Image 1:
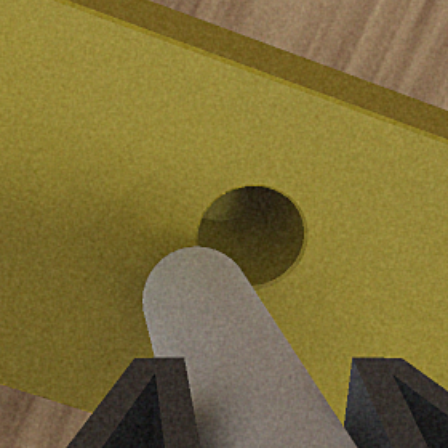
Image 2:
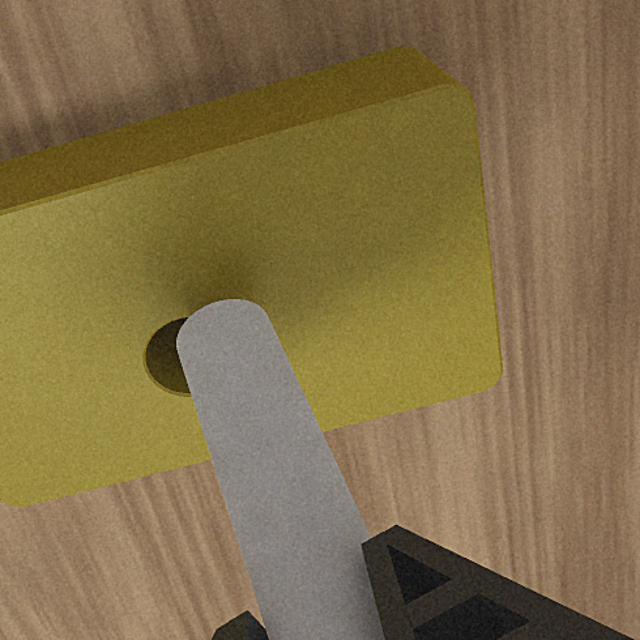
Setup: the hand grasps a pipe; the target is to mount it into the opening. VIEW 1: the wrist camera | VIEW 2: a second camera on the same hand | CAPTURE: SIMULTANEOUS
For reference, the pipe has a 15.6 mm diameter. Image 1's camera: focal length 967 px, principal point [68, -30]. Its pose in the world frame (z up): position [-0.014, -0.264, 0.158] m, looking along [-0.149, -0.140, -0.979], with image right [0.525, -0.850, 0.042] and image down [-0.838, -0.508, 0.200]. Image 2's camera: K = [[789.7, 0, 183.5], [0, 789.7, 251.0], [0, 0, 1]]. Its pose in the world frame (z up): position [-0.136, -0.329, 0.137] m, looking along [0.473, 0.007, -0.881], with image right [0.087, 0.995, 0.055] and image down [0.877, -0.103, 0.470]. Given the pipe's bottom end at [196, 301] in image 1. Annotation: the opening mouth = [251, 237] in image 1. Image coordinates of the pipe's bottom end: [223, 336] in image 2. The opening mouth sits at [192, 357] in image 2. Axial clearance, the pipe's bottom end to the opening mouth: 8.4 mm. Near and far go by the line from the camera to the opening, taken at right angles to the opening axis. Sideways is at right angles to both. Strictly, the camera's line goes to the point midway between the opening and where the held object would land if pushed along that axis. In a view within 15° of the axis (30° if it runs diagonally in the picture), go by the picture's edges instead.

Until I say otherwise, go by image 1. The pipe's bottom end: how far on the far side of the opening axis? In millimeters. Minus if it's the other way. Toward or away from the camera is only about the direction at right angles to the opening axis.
+1.4

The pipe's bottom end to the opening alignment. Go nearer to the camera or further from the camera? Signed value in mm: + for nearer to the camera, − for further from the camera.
+1.4

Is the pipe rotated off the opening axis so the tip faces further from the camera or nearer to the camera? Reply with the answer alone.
Further
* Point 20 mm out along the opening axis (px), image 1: [286, 310]
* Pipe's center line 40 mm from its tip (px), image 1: [248, 421]
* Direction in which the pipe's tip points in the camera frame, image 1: [0.00, 0.04, 1.00]
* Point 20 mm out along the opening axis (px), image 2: [200, 434]
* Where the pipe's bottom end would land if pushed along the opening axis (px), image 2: [218, 308]
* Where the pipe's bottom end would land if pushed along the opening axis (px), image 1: [187, 271]

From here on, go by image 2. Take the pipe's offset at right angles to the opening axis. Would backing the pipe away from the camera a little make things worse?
No
